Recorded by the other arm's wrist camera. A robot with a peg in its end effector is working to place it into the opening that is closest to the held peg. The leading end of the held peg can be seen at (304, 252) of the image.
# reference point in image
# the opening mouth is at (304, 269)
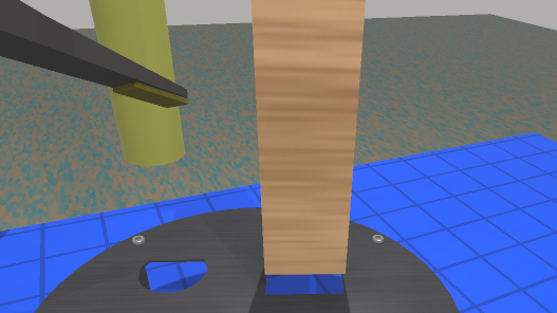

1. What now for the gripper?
It's lined up and straight, so slide it straight in.
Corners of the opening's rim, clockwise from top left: (268, 247), (338, 247), (344, 293), (265, 294)
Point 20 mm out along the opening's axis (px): (304, 239)
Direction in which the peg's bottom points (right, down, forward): [-0.05, 0.83, 0.56]
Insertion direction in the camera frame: [-0.05, 0.83, 0.55]
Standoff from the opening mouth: 12 mm
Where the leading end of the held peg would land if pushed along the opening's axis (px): (304, 269)
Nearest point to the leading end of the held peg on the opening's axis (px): (304, 251)
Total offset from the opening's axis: 0 mm
